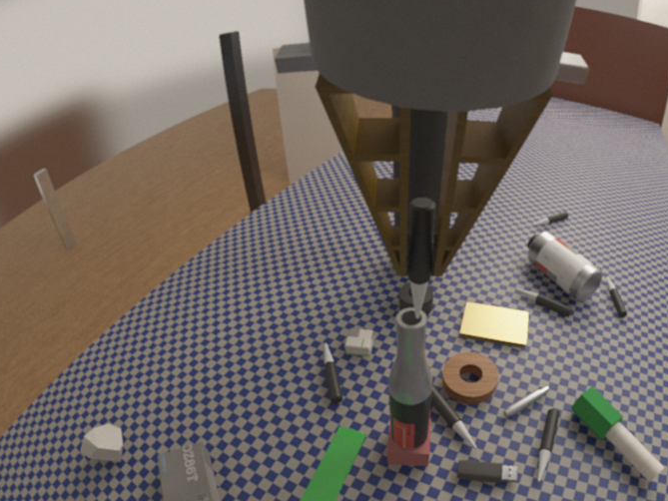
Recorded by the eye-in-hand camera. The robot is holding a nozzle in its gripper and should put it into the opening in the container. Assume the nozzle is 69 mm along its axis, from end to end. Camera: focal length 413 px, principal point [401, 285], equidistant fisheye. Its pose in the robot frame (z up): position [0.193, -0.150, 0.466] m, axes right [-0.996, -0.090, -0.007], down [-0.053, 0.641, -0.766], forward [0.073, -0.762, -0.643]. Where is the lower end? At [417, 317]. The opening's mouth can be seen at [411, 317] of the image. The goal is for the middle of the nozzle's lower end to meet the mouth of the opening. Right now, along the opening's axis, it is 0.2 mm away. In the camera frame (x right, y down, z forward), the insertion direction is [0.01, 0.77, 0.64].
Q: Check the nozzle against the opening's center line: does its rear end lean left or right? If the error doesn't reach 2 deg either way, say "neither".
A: neither

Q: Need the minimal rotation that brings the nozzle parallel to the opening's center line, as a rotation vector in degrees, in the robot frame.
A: [0, 1, 0]

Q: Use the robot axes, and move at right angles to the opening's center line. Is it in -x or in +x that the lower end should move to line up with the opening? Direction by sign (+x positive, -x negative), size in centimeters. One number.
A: +0.3

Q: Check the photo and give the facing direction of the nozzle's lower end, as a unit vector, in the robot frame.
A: [0.01, 0.00, -1.00]

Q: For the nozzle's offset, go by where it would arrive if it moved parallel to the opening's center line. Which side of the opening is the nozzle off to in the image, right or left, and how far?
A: Right, 3 mm

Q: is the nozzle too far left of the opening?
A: no

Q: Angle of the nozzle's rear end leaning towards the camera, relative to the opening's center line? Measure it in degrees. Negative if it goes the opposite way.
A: 0

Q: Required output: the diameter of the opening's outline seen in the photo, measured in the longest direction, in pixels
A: 21

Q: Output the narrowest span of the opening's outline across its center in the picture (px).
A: 15

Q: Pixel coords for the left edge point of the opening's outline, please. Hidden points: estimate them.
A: [400, 317]

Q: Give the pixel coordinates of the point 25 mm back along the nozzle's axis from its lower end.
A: [419, 280]

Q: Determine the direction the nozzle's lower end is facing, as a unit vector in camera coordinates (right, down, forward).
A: [-0.01, 0.77, 0.64]

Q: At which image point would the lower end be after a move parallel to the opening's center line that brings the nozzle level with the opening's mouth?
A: [417, 317]

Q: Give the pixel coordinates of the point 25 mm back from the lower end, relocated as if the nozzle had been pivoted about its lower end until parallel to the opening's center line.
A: [418, 280]
